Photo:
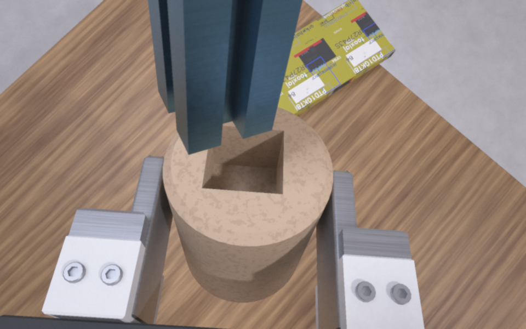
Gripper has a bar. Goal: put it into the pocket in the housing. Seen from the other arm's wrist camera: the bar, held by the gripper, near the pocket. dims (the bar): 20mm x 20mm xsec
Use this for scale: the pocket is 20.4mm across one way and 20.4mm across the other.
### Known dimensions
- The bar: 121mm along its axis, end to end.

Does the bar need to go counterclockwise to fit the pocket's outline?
No

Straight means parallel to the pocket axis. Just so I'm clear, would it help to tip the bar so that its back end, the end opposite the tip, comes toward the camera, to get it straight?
Yes

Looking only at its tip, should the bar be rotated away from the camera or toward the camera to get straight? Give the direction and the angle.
Away from the camera, 3°

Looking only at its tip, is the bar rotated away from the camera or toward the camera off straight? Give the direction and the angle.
Toward the camera, 3°

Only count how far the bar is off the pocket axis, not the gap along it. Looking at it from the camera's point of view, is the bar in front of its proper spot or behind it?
behind

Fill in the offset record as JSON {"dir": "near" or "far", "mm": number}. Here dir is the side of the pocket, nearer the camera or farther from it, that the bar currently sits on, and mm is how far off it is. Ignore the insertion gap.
{"dir": "far", "mm": 2}

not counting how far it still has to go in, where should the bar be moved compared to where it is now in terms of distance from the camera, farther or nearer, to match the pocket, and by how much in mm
nearer, 2 mm

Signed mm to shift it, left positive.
-8 mm

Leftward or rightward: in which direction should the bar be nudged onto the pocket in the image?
Rightward

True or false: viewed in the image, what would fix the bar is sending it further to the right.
True

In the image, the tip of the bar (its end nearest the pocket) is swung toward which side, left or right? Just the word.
left

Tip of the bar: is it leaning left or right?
Left.

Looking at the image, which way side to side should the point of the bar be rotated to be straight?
Right
